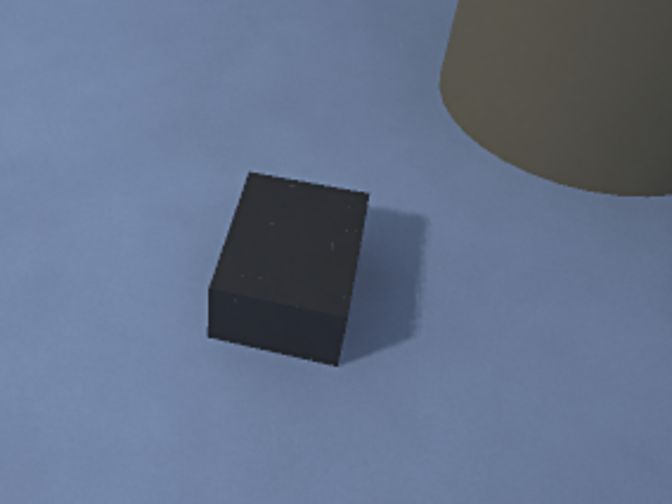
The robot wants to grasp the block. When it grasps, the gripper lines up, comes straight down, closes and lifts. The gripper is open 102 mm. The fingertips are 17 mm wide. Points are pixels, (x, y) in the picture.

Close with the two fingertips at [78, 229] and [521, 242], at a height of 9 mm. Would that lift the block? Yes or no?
Yes
